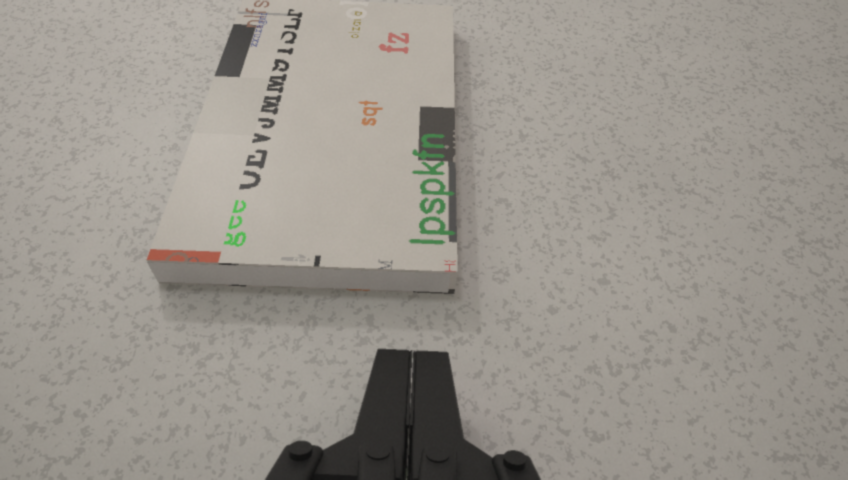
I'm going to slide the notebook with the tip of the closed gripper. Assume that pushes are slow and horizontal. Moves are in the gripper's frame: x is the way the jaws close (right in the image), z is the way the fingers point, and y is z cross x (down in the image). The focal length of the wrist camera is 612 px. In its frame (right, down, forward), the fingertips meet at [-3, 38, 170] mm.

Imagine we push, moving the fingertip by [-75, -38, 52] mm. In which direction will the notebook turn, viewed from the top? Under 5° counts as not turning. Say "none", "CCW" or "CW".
CW
